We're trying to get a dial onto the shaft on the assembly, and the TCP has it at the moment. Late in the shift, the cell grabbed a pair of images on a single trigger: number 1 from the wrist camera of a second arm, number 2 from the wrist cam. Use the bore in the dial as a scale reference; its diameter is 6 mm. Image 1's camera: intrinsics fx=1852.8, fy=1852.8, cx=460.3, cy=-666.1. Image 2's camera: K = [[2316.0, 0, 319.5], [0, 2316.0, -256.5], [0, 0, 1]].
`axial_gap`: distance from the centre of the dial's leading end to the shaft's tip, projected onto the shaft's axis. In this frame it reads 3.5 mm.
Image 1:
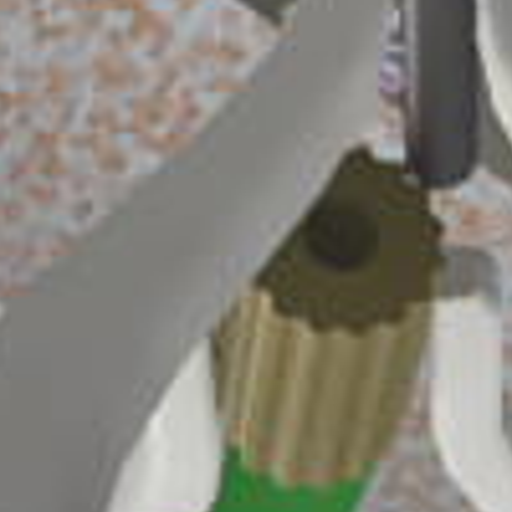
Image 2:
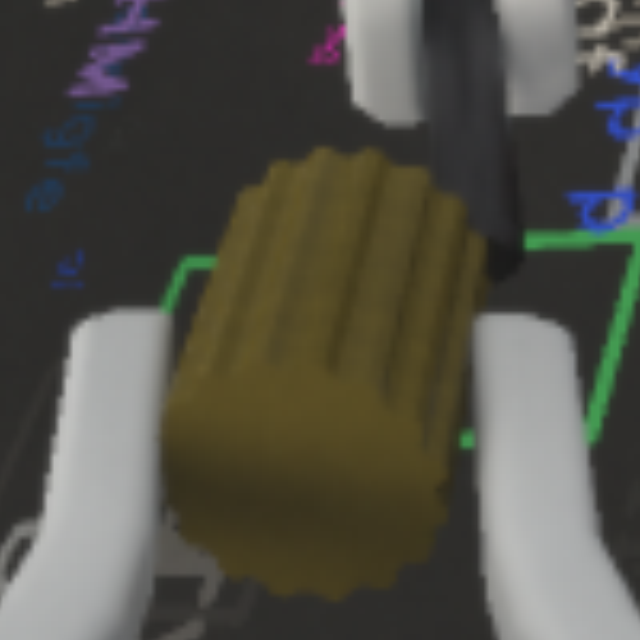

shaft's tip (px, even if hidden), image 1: x=441, y=166
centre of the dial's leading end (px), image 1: x=341, y=234
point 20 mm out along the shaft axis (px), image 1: x=443, y=320
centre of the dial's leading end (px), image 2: x=356, y=259
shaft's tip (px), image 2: x=482, y=260
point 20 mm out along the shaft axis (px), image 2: x=501, y=481
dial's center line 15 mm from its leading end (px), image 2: x=314, y=421
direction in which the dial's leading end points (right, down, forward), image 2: [0.17, -0.41, 0.90]
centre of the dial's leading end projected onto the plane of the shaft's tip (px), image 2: x=356, y=225
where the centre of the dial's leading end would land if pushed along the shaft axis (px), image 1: x=339, y=206

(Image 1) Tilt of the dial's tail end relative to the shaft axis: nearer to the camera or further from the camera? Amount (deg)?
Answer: nearer, 0.4 degrees

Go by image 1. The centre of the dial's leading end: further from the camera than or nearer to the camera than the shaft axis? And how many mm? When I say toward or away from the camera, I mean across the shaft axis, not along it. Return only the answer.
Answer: nearer, 2.9 mm

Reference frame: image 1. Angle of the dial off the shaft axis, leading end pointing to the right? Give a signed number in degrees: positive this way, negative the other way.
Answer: +9.6

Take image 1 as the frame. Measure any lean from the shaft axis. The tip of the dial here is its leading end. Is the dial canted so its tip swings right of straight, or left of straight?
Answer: Right
